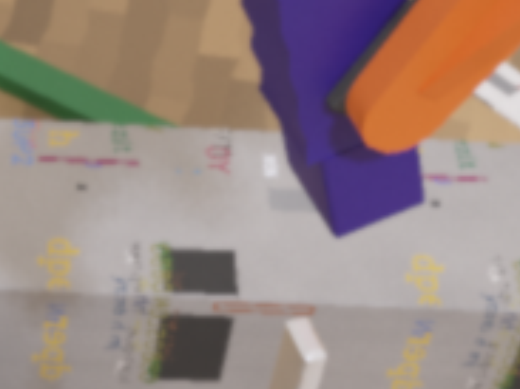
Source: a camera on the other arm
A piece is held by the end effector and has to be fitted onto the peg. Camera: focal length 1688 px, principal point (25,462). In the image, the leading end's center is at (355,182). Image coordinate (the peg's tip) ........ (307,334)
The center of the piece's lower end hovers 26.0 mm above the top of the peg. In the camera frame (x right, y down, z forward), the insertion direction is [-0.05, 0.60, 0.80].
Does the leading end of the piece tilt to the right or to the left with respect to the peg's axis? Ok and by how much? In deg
18° right

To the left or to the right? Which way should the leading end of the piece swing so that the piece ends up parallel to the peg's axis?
Left

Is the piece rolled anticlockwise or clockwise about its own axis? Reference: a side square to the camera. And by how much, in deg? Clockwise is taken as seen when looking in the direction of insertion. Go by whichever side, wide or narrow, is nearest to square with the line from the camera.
17° anticlockwise

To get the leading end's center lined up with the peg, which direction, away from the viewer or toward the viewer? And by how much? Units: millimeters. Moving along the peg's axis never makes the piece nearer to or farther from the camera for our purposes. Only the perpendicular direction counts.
1.4 mm toward

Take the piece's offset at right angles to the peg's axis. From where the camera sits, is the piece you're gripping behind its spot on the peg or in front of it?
Behind

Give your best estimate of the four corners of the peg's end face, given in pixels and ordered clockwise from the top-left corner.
(291,319), (306,316), (323,350), (309,353)

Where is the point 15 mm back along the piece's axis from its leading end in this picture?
(339,85)

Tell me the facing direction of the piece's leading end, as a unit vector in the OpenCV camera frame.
[0.27, 0.59, 0.76]

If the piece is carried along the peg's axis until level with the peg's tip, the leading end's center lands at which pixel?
(314,328)
